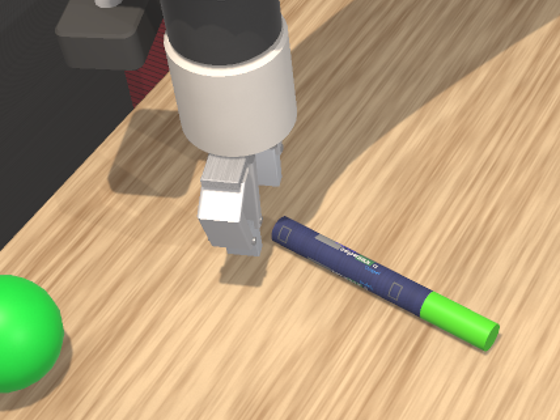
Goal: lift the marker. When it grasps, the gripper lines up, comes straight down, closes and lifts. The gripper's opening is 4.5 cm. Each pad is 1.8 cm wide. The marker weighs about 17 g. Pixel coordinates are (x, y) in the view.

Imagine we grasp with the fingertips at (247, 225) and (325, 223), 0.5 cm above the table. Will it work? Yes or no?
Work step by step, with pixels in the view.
Way in: clear.
The fingers overlap it by 1.1 cm from their tips.
They meet a corner or a slope.
That's too steep for friction to hold.
Answer: No
